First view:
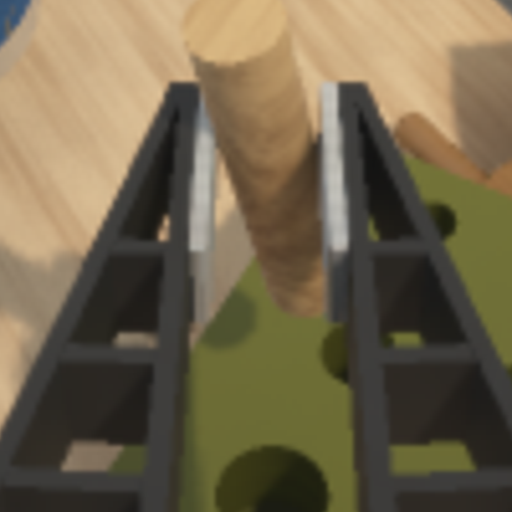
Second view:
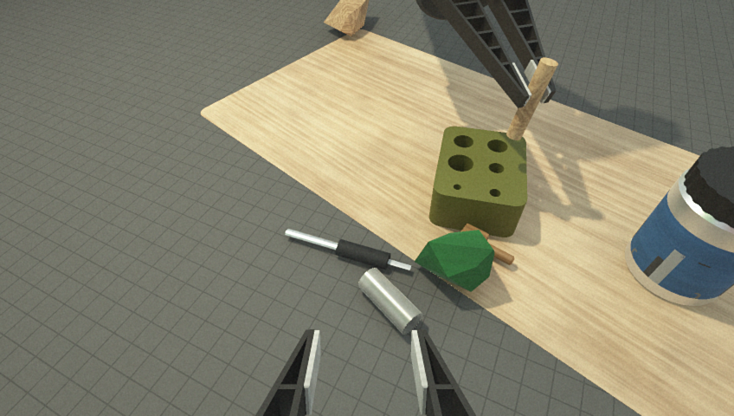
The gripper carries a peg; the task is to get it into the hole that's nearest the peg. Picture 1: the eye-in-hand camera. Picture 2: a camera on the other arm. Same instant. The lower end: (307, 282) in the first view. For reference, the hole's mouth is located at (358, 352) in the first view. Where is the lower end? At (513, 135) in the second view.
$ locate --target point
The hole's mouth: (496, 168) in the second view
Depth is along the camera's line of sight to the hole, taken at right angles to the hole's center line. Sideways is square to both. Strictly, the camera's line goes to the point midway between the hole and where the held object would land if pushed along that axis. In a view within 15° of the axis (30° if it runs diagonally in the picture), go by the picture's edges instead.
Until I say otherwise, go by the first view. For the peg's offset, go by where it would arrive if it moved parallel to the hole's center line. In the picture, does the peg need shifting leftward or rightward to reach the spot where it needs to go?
It needs shifting rightward.
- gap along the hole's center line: 24.1 mm
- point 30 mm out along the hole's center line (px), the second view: (507, 132)
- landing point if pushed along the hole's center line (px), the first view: (303, 366)
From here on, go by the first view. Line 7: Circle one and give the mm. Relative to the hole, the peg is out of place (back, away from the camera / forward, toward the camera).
Forward, toward the camera, 2.8 mm
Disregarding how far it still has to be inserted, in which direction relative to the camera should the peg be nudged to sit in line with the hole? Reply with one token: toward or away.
away
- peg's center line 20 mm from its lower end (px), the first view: (282, 194)
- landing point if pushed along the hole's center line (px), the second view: (504, 164)
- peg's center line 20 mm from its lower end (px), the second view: (526, 108)
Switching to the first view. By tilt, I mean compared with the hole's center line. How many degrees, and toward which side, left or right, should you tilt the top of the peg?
9 degrees, right
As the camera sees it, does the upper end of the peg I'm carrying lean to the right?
No
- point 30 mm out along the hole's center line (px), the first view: (372, 242)
